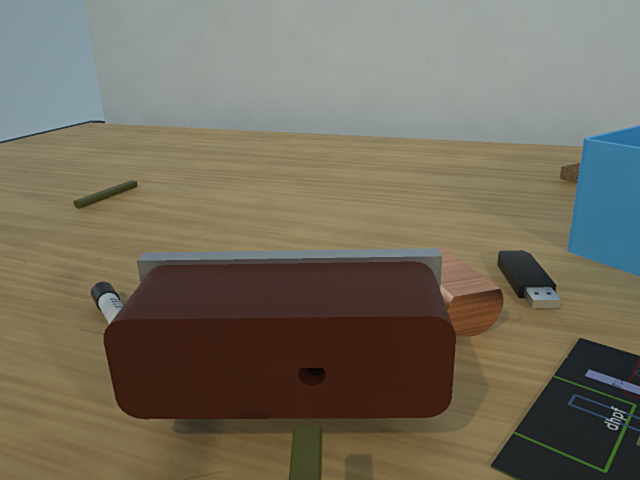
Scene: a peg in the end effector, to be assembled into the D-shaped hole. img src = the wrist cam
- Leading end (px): [307, 432]
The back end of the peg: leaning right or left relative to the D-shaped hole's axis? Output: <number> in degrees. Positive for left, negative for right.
-1
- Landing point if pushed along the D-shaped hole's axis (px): [312, 381]
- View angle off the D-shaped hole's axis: 36°
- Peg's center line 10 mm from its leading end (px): [306, 463]
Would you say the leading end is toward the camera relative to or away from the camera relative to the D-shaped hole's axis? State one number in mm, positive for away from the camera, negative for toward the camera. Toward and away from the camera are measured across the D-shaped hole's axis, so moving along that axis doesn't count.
+2.4
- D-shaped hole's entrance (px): [311, 374]
